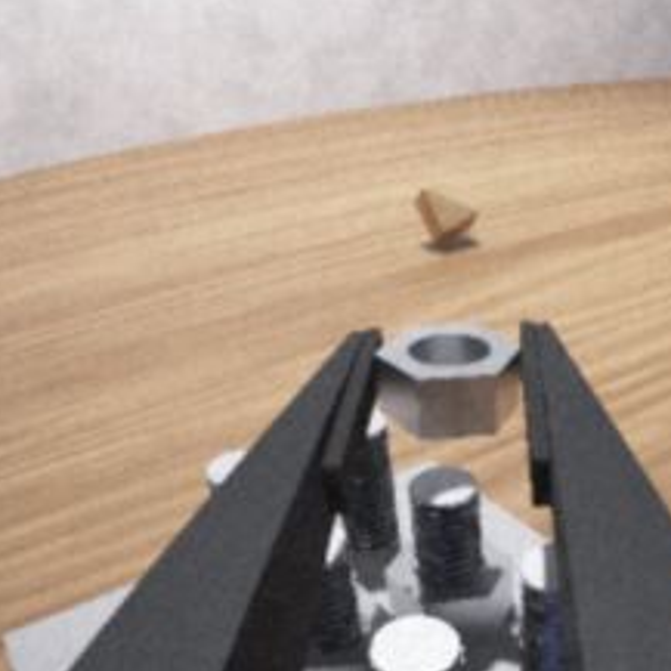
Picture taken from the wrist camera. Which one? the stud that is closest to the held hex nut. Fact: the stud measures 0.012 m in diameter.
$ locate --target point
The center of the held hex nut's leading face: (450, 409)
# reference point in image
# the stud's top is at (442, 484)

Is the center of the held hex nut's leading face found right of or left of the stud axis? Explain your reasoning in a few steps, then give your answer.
Lower end at (450, 409), stud at (442, 484)
Gap along the axis ≈ 12.6 mm
Pushed straight on, it lands at (454, 477)
Its miss has a component of 12.5 px right
Scale that way ≈ 6.17 px/mm
Offset = 12.5 / 6.17 = 2.0 mm
Answer: right

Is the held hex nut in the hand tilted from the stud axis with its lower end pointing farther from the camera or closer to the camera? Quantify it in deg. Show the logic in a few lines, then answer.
If it were straight, the held hex nut would be seen about 62° from end-on
It's seen about 63° from end-on
Its upper end leans 63 - 62 = 1° farther from the camera, so its lower end points closer to the camera
Answer: closer, 1°
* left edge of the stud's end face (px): (407, 486)
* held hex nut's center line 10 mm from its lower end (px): (449, 350)
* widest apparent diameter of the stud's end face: 71 px
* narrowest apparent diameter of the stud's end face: 39 px
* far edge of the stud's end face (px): (441, 465)
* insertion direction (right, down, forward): [0.03, 0.91, 0.42]
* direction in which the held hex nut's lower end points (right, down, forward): [-0.01, 0.92, 0.40]
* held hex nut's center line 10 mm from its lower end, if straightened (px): (446, 351)
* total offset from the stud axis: 2.7 mm
